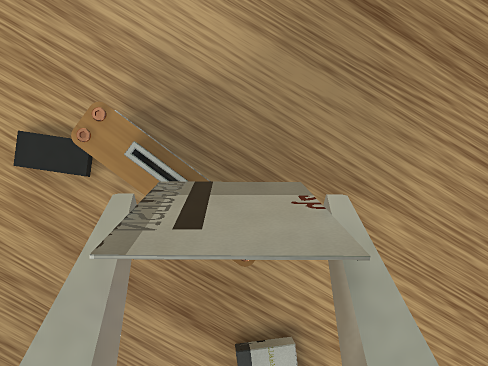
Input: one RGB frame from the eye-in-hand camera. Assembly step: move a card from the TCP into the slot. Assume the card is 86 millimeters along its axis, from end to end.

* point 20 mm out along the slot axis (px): [182, 189]
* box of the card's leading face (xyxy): [163, 181, 297, 184]
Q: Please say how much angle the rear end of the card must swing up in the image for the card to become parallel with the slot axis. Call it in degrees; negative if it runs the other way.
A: 11
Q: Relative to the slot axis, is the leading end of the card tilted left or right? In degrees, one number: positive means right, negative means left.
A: 2
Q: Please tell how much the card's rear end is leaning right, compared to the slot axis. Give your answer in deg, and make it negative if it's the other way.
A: -2
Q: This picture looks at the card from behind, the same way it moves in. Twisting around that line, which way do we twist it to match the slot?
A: Clockwise.
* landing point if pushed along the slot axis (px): [227, 184]
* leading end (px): [230, 182]
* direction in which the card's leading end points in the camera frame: [0.00, -0.23, 0.97]
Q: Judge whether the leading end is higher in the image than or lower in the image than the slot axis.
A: higher
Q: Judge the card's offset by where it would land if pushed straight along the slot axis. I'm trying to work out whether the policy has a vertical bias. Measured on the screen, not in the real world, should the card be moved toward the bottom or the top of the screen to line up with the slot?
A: Bottom
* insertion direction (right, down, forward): [-0.04, -0.05, 1.00]
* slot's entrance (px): [185, 189]
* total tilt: 11 degrees
